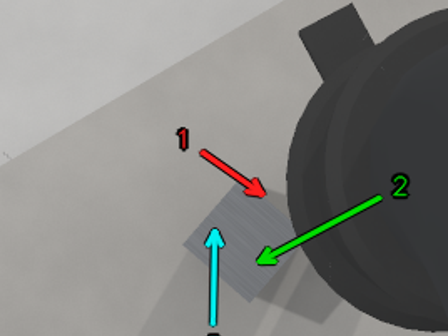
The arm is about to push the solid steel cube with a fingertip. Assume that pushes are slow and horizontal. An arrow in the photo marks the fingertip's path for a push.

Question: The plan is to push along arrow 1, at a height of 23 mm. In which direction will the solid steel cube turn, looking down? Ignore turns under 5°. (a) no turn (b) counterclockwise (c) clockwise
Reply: c
